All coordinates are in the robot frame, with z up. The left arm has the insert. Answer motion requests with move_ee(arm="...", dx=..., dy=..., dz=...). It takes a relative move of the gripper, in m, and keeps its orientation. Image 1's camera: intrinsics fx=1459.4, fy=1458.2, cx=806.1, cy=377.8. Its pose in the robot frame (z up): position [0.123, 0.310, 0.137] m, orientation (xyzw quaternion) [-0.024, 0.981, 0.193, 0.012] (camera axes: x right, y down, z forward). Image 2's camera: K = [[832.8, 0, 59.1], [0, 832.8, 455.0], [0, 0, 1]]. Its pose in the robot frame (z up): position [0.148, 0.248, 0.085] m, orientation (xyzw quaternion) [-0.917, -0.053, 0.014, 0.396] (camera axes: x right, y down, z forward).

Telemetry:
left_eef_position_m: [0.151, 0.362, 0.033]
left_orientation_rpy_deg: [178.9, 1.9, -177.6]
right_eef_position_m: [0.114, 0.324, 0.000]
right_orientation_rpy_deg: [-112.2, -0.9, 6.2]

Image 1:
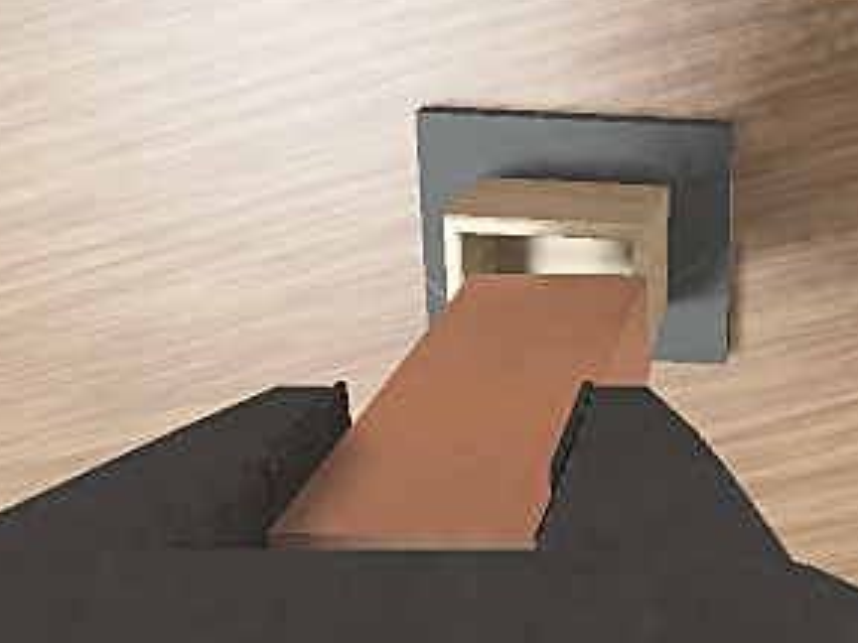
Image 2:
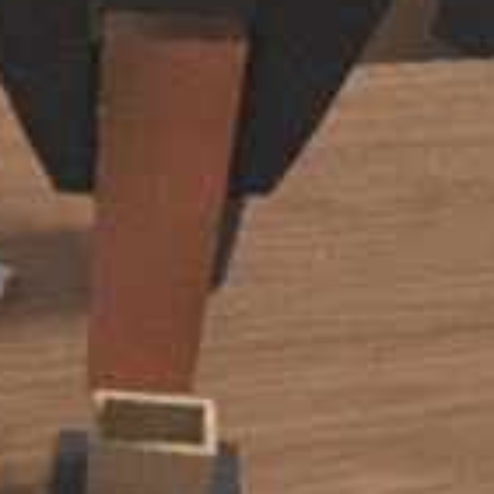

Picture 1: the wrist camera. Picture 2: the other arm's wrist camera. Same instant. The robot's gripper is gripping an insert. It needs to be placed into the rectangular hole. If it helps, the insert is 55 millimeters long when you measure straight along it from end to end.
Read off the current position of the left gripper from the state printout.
[0.151, 0.362, 0.033]
